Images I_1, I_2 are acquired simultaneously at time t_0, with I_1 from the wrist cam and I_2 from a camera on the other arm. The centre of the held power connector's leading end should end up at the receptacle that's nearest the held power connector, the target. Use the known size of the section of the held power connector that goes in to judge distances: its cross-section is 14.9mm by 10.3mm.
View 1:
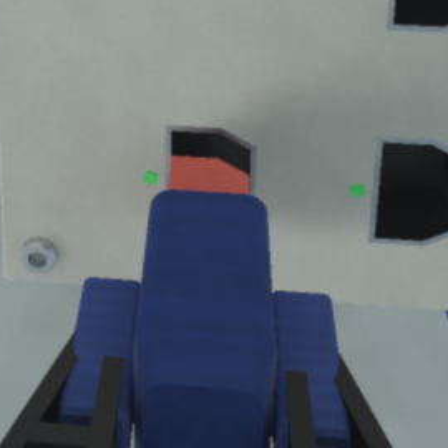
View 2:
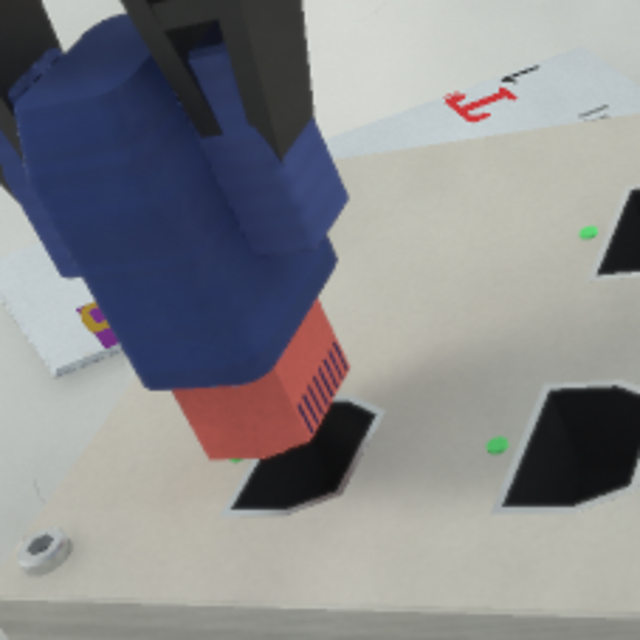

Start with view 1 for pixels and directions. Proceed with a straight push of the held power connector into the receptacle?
Yes. It's lined up and straight, so slide it straight in.
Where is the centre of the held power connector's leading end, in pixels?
(208, 204)
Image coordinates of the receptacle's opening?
(209, 180)
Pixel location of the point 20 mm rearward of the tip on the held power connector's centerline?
(205, 312)
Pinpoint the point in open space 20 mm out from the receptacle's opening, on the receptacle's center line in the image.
(207, 280)
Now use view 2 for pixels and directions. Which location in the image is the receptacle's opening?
(308, 453)
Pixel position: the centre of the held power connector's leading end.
(286, 407)
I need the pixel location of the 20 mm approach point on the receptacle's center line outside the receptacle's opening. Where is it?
(225, 291)
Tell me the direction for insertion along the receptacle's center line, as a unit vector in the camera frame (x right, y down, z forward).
[0.37, 0.78, 0.50]
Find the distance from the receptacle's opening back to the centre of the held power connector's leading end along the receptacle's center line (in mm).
5.7 mm
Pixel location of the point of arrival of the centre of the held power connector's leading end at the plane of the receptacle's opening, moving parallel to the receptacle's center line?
(309, 451)
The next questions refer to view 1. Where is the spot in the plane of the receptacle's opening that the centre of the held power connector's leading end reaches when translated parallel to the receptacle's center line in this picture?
(209, 179)
